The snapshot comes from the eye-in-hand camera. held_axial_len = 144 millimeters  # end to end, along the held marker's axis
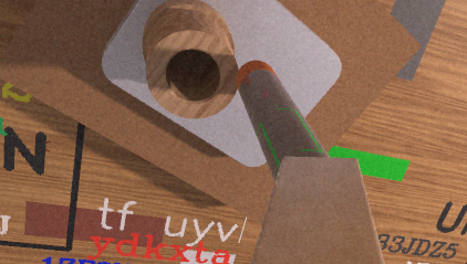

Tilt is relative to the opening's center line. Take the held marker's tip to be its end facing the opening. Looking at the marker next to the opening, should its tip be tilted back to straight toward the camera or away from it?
Its tip should be tilted back toward the camera.
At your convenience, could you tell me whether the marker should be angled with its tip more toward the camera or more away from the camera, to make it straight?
Toward
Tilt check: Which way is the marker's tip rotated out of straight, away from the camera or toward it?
The tip is rotated 4° away from the camera.
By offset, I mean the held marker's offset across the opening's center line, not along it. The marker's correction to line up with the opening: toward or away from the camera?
Toward
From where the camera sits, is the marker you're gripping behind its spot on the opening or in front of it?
Behind
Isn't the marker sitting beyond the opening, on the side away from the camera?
Yes
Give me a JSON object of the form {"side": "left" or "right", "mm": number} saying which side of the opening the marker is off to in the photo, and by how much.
{"side": "right", "mm": 24}
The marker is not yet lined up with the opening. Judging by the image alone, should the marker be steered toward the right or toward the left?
Toward the left
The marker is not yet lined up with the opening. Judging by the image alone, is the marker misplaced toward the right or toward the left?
Toward the right
